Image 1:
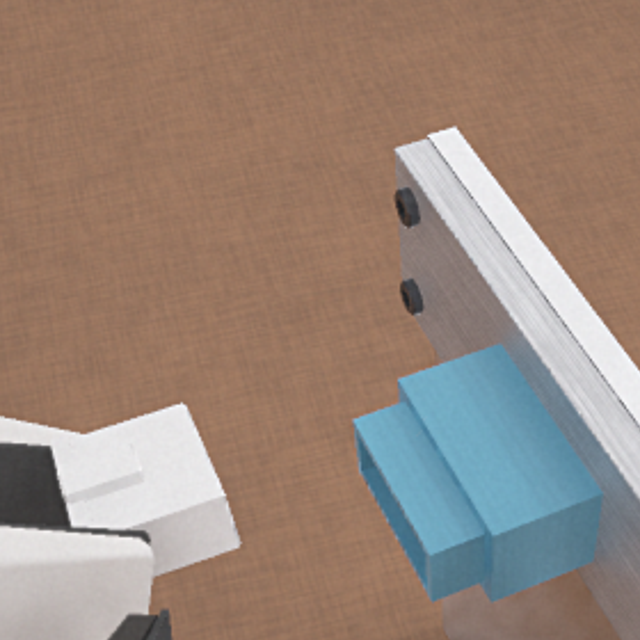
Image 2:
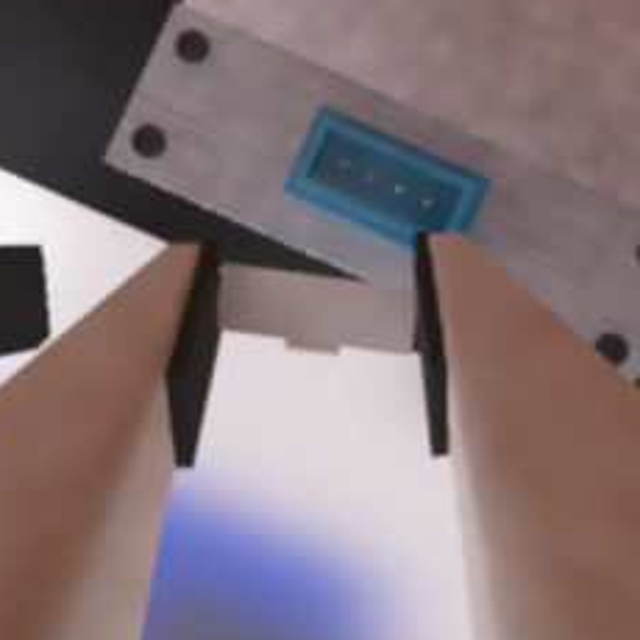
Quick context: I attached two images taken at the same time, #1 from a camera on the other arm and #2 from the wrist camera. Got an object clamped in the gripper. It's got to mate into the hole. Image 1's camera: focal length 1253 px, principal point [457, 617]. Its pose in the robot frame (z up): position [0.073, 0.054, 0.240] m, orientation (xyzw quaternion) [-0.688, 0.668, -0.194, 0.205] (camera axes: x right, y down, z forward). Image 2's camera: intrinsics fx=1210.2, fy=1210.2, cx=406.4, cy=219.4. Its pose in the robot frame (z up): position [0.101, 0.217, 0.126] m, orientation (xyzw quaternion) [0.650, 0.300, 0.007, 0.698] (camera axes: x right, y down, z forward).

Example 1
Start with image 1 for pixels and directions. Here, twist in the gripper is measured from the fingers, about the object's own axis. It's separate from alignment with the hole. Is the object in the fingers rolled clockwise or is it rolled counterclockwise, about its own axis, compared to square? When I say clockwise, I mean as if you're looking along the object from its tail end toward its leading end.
Clockwise
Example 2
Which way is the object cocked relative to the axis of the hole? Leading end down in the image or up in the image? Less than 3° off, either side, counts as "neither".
neither
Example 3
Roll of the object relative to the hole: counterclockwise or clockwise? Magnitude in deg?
17° counterclockwise
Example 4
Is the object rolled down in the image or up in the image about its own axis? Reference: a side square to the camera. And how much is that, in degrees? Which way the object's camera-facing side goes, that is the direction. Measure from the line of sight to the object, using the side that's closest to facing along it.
33° down
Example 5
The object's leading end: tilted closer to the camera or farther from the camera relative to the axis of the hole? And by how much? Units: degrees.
3° closer
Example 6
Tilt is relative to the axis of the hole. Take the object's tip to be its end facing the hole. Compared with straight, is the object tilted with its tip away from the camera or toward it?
It's tilted with its tip toward the camera.
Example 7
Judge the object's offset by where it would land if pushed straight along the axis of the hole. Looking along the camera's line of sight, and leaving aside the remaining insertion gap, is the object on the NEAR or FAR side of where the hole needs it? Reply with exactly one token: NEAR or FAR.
NEAR
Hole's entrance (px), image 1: [392, 510]
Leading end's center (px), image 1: [212, 471]
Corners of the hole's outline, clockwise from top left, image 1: [357, 433], [425, 553], [427, 589], [361, 470]
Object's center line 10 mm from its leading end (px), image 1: [122, 501]
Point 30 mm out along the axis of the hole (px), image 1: [158, 597]
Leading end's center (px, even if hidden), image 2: [322, 305]
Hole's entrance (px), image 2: [385, 182]
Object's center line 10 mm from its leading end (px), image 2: [318, 308]
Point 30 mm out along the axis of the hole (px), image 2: [375, 164]
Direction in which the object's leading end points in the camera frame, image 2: [-0.04, 0.04, 1.00]
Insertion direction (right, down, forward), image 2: [0.02, 0.04, 1.00]
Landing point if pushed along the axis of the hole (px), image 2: [334, 300]
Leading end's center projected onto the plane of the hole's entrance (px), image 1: [382, 411]
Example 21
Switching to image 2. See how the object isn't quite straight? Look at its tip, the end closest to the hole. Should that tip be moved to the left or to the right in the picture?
Right
